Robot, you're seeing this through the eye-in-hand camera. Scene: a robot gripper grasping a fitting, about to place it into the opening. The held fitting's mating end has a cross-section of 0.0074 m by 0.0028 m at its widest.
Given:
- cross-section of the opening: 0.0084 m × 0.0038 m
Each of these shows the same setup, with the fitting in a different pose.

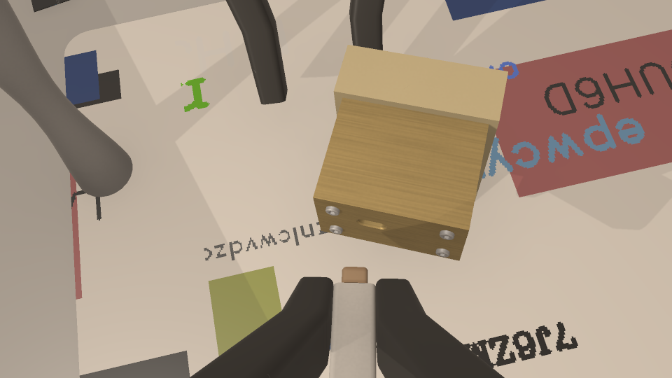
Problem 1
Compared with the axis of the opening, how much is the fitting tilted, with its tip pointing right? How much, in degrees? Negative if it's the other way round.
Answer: -10
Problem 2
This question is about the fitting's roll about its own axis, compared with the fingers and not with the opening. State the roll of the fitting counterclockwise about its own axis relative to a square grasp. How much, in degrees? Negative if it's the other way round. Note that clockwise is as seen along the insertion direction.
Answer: 0
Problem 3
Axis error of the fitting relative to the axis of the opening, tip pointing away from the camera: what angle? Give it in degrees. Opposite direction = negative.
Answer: 24
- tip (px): (355, 269)
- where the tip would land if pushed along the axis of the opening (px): (366, 222)
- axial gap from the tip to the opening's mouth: 14.7 mm

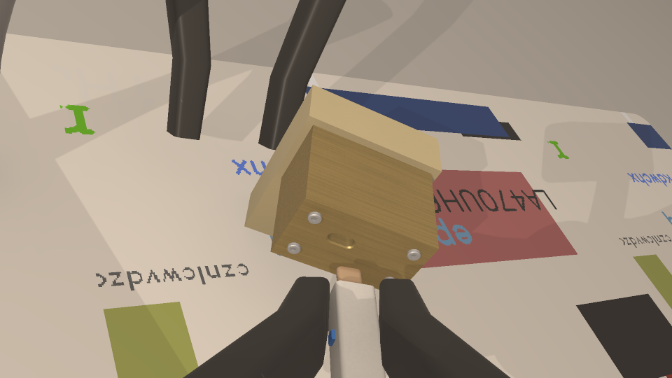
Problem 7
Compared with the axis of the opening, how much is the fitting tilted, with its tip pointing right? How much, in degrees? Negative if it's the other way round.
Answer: -5
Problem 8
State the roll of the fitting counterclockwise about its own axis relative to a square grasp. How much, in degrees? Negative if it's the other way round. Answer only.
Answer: -18
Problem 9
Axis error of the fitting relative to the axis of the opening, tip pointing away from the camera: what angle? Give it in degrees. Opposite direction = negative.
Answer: 2
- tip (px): (348, 270)
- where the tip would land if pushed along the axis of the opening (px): (349, 239)
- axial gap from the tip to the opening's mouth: 12.2 mm

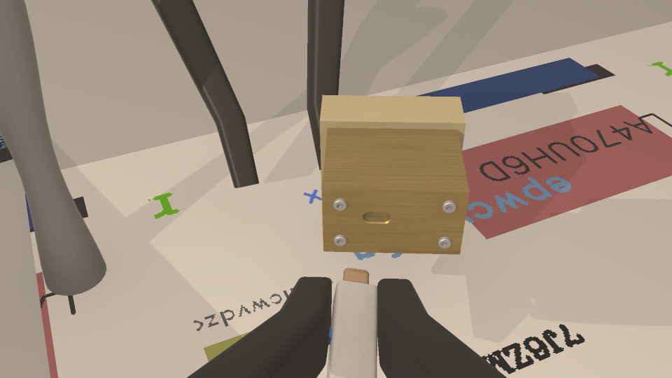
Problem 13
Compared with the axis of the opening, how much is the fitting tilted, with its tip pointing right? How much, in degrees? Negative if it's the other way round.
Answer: 1
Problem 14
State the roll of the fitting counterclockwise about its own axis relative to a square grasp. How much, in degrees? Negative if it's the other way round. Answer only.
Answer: -9
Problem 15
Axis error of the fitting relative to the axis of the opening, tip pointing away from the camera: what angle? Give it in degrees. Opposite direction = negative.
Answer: 0
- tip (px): (356, 272)
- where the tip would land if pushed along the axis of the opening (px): (357, 220)
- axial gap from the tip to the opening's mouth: 22.5 mm

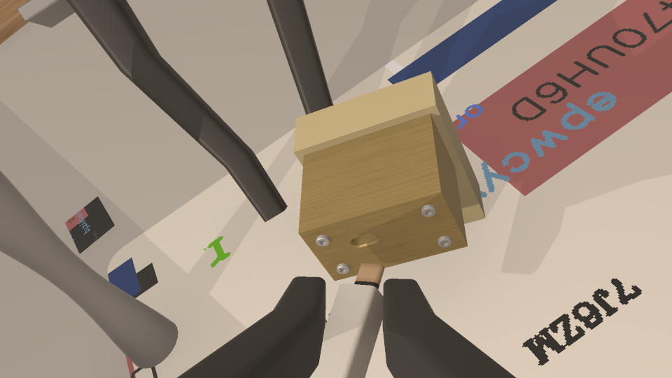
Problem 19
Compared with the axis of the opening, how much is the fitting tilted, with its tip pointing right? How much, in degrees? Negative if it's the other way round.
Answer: 18
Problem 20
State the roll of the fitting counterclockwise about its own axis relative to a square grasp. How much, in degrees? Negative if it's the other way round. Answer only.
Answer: 25
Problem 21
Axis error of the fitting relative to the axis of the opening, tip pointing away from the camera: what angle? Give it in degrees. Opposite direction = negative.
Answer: -10
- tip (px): (372, 266)
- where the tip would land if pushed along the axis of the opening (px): (371, 230)
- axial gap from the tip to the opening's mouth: 13.2 mm

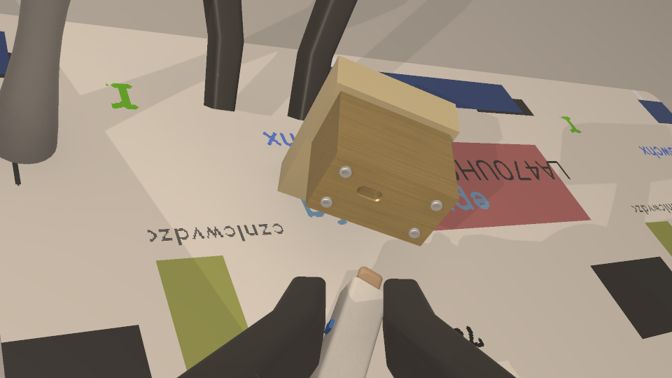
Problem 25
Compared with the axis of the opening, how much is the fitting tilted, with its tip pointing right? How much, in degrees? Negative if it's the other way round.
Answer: 13
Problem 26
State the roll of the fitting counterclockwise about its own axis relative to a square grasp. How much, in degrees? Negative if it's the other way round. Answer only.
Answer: -28
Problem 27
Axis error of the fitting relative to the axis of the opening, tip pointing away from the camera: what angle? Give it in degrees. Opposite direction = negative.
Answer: 5
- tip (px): (371, 273)
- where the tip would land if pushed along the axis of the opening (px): (371, 187)
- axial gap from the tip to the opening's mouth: 36.2 mm

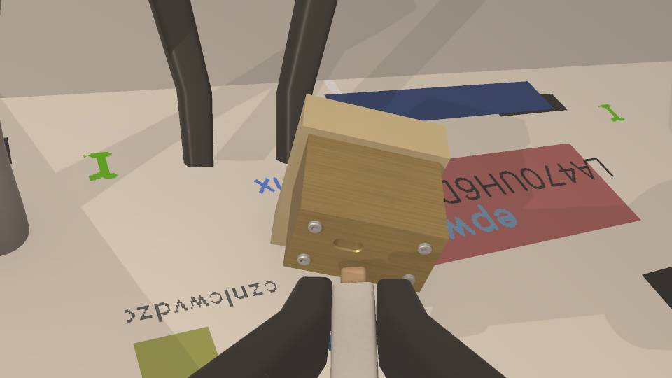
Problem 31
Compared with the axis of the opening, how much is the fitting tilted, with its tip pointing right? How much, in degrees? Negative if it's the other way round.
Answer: -2
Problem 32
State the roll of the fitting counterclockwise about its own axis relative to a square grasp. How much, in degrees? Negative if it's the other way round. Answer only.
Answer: 5
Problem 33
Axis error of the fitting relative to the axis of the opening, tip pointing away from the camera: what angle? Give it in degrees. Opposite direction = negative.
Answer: 1
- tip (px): (353, 270)
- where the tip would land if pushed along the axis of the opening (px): (354, 245)
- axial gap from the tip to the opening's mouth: 9.7 mm
